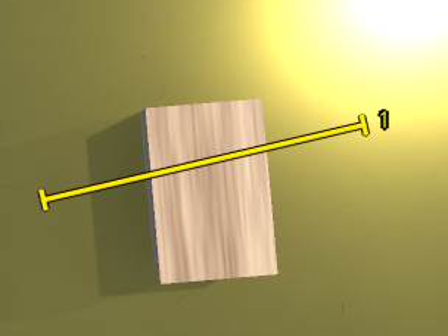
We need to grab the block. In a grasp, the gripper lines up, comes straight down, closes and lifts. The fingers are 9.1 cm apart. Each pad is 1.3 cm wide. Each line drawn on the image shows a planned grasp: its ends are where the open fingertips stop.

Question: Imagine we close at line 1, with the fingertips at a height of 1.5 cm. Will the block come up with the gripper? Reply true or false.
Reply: true
